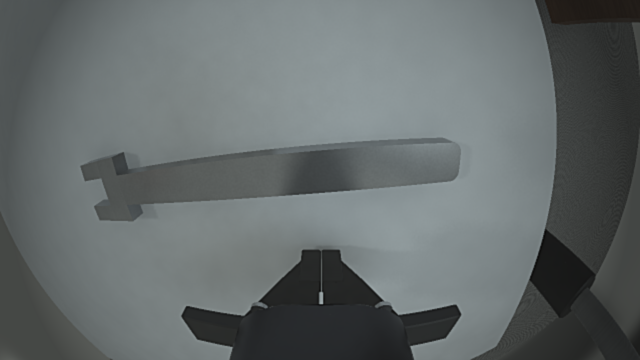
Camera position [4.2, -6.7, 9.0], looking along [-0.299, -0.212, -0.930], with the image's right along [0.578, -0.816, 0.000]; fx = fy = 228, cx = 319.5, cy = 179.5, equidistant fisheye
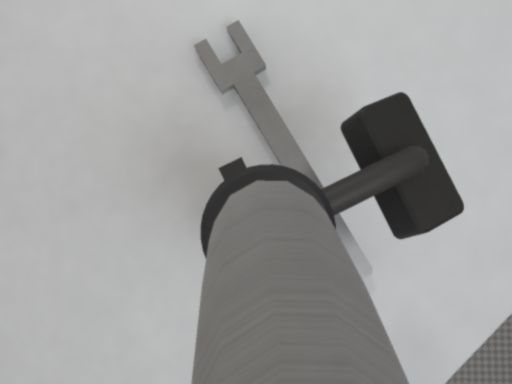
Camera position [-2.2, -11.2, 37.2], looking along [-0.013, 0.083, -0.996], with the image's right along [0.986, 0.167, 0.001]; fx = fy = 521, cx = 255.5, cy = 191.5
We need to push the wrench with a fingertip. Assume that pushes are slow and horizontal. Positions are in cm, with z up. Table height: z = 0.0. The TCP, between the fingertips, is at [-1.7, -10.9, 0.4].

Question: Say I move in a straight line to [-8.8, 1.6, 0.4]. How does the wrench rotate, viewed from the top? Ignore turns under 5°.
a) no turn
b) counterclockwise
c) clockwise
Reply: a
